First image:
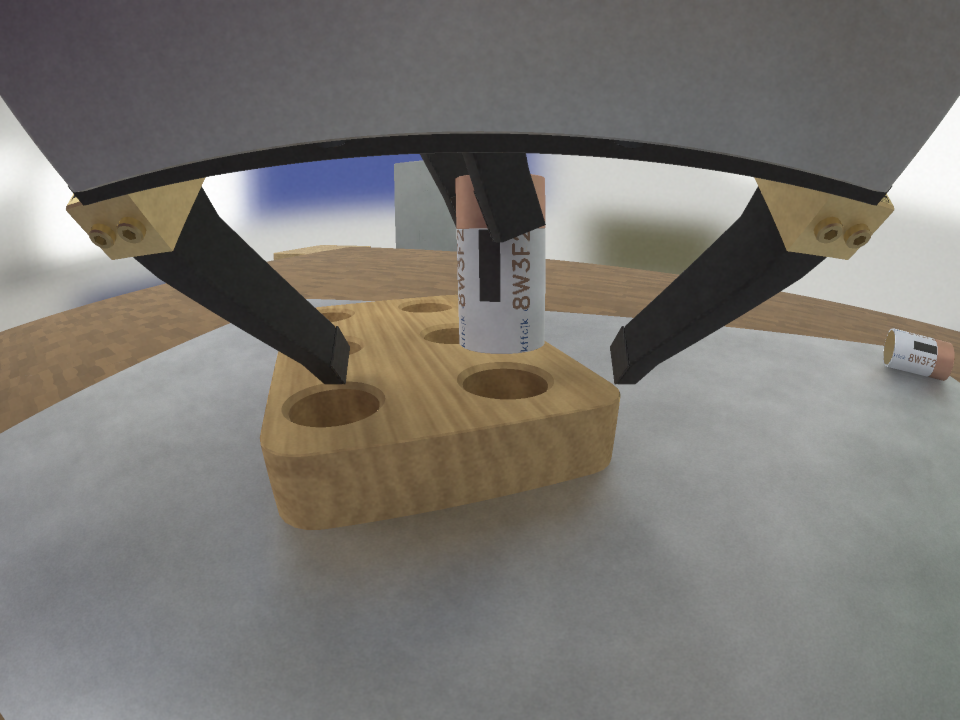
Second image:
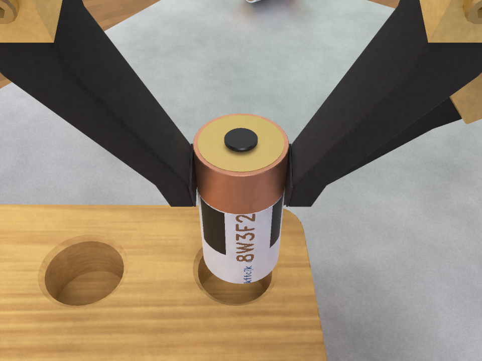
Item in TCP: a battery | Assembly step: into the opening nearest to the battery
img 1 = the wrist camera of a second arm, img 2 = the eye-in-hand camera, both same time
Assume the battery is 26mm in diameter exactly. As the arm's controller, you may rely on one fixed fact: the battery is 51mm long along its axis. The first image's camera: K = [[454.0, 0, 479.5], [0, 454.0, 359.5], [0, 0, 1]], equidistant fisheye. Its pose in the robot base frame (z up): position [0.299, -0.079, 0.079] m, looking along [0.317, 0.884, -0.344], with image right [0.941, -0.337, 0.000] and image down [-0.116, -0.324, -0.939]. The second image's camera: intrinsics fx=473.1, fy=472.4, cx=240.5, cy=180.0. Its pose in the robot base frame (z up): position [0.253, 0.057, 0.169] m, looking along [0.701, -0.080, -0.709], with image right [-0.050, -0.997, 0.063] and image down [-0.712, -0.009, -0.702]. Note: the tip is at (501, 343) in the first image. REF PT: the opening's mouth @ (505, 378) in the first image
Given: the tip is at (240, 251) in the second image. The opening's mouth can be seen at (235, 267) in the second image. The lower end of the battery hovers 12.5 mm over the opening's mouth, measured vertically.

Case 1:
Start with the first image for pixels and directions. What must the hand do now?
Swing the battery's upper end 3° to the near side, pivoting on its tip. Move the battery 1.3 mm right and 1.8 mm to the far side. Then guide it straight in.
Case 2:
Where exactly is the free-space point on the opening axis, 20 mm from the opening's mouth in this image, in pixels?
(506, 318)
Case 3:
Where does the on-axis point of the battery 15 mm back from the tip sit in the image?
(501, 294)
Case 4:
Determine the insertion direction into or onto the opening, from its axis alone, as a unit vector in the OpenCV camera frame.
[0.00, 0.94, 0.34]
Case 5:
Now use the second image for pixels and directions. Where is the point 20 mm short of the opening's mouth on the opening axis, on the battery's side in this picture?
(238, 233)
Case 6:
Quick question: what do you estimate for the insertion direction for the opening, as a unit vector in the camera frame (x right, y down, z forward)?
[-0.06, 0.70, 0.71]
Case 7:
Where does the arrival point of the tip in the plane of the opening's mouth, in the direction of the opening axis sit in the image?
(238, 272)
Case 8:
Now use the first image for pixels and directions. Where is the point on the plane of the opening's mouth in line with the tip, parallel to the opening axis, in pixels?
(501, 380)
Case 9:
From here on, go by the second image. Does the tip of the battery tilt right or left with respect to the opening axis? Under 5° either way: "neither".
neither
